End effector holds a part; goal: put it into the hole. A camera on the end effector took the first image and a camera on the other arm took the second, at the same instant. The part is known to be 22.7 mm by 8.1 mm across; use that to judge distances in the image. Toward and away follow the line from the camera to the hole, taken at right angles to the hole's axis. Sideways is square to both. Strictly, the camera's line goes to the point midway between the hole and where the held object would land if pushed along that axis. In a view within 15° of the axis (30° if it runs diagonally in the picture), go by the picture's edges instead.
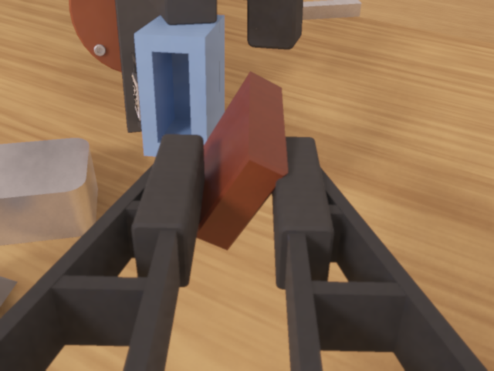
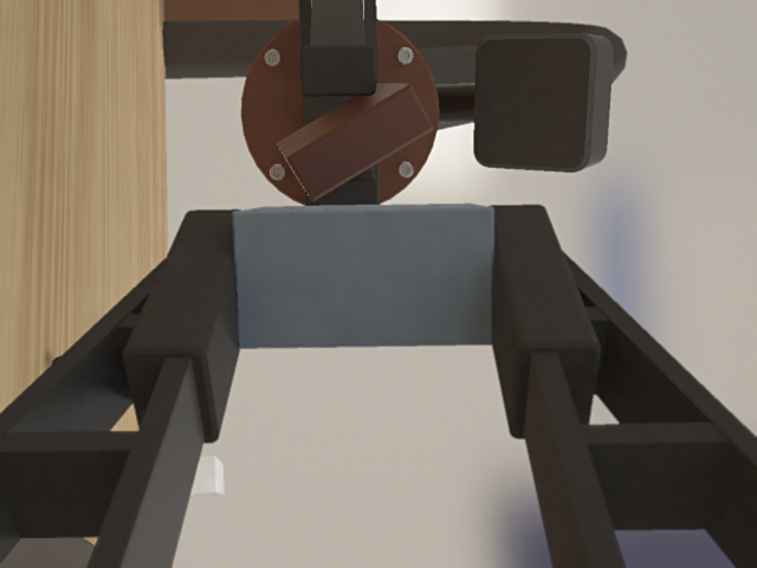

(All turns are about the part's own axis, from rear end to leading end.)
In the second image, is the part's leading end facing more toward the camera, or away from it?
Toward
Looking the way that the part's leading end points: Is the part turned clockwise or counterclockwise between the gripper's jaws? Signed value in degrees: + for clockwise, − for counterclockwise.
29
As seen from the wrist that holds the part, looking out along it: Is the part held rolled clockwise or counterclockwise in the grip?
Clockwise
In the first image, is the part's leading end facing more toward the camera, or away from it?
Away
